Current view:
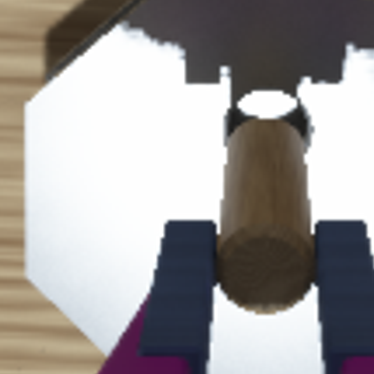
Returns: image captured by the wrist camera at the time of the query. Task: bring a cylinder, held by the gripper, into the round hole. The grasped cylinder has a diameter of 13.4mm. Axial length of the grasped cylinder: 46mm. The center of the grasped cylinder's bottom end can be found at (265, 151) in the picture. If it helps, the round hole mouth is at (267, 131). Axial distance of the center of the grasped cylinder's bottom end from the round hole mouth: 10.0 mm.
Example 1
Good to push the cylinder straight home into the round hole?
Yes. It's lined up and straight, so guide it straight in.
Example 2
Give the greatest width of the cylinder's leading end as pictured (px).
63
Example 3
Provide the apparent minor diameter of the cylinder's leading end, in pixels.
59
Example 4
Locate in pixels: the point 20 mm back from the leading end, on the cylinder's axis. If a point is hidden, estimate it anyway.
(265, 197)
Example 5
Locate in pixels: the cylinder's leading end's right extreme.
(297, 151)
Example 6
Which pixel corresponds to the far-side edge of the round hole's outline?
(267, 169)
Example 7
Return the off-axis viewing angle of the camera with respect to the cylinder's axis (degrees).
20
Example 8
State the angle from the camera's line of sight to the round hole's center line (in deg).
19
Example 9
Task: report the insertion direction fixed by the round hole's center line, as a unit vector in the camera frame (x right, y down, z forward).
[0.00, -0.40, 0.92]
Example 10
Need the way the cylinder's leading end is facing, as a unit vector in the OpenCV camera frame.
[0.00, -0.40, 0.92]
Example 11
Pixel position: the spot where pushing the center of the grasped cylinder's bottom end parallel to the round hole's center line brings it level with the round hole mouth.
(265, 132)
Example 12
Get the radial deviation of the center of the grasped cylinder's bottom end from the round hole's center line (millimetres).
0.4
